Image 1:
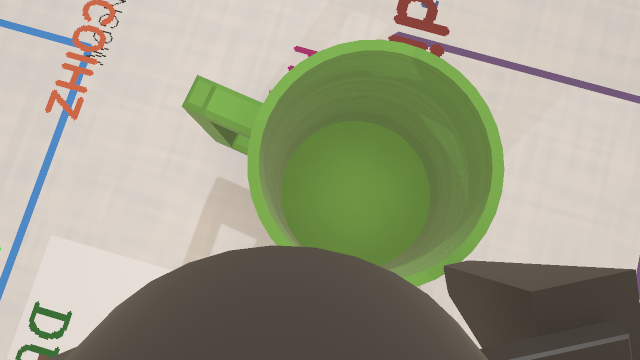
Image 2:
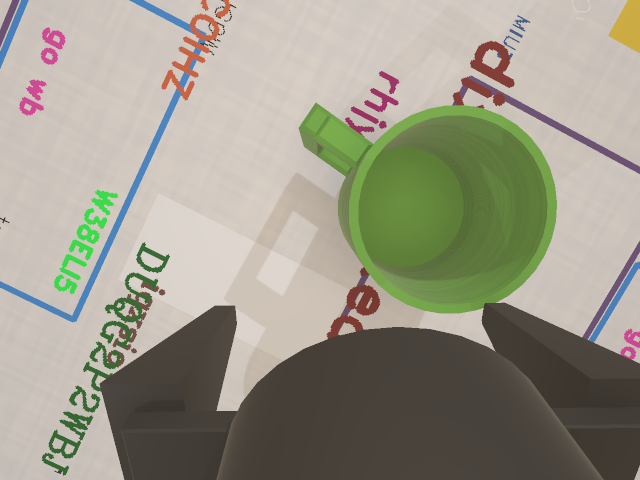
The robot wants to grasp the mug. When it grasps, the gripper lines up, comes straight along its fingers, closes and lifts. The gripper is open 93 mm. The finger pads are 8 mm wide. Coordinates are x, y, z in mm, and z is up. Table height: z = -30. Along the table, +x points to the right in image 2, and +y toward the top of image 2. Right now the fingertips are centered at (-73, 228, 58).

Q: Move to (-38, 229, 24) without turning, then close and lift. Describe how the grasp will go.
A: A finger catches its edge, and pushes it aside.

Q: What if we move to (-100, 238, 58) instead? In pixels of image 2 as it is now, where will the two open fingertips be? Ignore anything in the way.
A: (162, 289) and (410, 286)

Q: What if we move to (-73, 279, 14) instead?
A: (253, 184) and (449, 182)

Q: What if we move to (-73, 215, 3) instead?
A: (259, 309) and (437, 308)

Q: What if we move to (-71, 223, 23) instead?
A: (256, 305) and (455, 303)
